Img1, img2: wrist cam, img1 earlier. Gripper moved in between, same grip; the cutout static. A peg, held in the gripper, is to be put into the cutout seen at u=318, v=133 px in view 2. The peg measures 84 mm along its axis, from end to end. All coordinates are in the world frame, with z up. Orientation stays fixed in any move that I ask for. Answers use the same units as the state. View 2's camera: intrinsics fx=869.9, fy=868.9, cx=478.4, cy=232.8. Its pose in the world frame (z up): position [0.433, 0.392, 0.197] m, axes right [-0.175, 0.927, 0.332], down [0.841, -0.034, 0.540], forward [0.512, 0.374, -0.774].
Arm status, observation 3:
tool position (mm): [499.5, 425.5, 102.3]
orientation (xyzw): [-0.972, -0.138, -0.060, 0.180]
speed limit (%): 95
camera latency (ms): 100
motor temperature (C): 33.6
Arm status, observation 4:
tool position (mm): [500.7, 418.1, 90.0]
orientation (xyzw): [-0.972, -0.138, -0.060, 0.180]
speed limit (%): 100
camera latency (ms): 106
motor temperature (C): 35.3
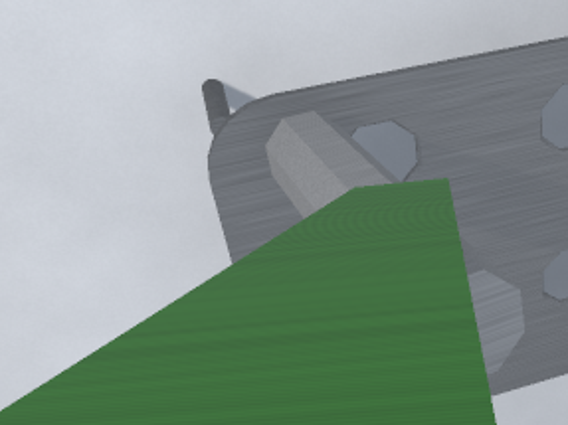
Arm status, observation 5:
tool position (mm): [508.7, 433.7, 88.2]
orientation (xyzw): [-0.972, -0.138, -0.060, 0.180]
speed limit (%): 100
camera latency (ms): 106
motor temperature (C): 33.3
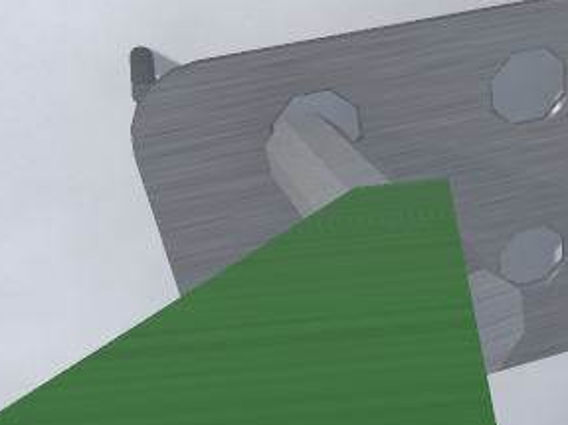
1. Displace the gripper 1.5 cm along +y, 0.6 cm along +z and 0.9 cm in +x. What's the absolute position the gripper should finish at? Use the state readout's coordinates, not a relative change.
[517.7, 448.7, 94.2]
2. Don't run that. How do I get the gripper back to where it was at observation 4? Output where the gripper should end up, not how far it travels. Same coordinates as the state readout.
[500.7, 418.1, 90.0]
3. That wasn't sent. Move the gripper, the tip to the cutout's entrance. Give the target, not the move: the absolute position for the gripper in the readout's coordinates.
[508.1, 437.7, 80.9]
